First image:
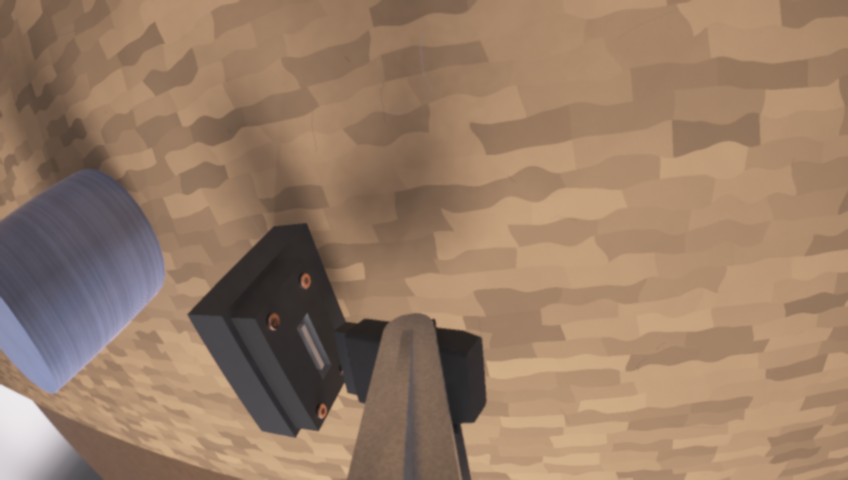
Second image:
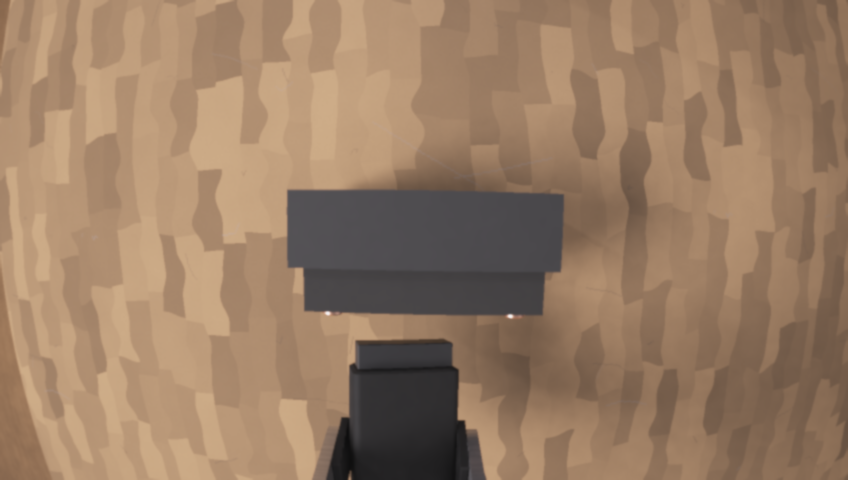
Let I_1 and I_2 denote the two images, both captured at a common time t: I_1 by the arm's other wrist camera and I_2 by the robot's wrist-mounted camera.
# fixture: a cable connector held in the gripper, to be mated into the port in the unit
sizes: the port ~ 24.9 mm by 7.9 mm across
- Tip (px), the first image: (346, 357)
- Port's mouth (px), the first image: (315, 347)
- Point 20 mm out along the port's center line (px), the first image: (365, 350)
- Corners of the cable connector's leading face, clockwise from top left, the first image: (332, 330), (346, 321), (358, 382), (346, 393)
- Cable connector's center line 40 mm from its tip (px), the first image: (452, 377)
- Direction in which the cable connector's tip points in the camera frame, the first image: [-0.88, -0.02, 0.47]
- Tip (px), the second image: (403, 341)
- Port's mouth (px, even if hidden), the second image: (416, 296)
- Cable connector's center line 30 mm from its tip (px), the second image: (402, 448)
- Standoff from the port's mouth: 12.0 mm
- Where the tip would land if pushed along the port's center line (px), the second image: (403, 296)
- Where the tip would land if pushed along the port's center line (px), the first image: (317, 356)

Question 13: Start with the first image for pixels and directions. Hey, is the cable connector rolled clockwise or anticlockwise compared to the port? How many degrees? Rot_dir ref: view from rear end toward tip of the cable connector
Clockwise, 15°

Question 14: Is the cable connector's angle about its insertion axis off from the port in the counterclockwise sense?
No.

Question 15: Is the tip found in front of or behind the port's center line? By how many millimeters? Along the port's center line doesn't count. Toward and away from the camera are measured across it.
Behind, 1.7 mm

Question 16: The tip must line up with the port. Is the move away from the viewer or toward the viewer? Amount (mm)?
Toward, 1.7 mm

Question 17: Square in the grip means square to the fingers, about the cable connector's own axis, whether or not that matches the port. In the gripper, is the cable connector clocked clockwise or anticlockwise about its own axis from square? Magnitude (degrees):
Clockwise, 15°

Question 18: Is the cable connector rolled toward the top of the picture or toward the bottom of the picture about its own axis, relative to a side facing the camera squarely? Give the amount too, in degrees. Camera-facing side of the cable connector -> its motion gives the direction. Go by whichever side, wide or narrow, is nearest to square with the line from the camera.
Down, 35°

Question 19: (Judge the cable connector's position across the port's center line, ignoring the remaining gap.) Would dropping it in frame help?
No

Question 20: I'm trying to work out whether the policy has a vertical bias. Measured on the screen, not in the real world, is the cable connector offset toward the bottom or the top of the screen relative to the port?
Bottom

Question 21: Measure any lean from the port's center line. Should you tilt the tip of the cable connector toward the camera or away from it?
toward

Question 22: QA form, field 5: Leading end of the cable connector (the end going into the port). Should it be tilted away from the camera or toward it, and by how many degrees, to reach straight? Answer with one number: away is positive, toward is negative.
-7°

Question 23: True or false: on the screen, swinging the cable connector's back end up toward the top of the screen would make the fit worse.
False

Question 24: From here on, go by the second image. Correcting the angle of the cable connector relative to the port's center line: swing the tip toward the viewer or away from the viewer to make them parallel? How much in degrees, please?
Toward, 9°

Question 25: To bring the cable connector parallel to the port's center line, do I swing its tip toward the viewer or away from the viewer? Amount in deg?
Toward, 9°

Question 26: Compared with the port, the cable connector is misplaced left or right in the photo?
Left

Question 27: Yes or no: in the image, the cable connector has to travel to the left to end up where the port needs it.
No
